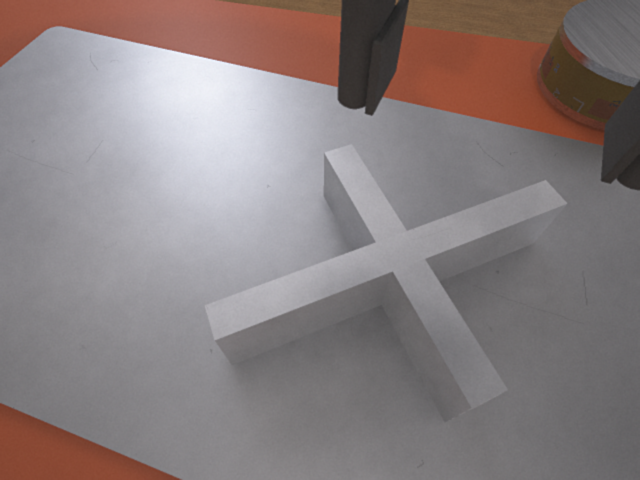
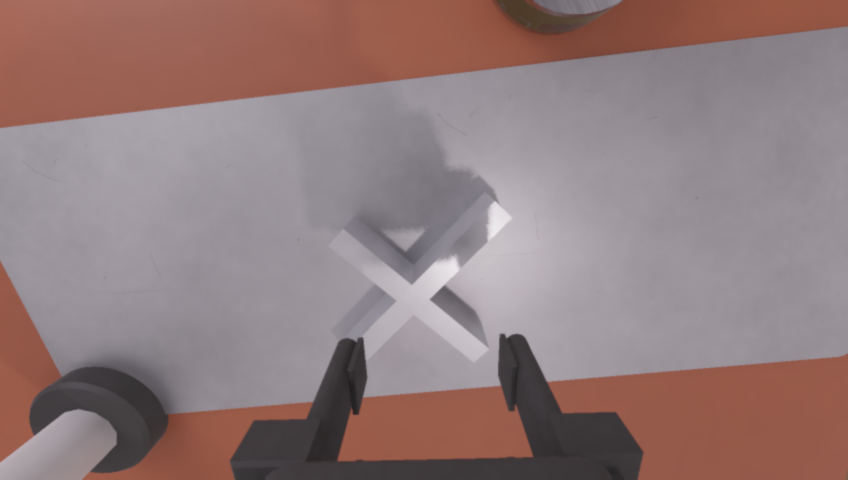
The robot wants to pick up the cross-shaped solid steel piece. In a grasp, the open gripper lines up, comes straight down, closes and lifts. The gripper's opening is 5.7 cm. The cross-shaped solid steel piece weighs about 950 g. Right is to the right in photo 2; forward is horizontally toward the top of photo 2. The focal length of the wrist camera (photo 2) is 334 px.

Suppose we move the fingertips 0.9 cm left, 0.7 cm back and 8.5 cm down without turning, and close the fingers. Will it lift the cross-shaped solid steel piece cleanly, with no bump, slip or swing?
Yes.
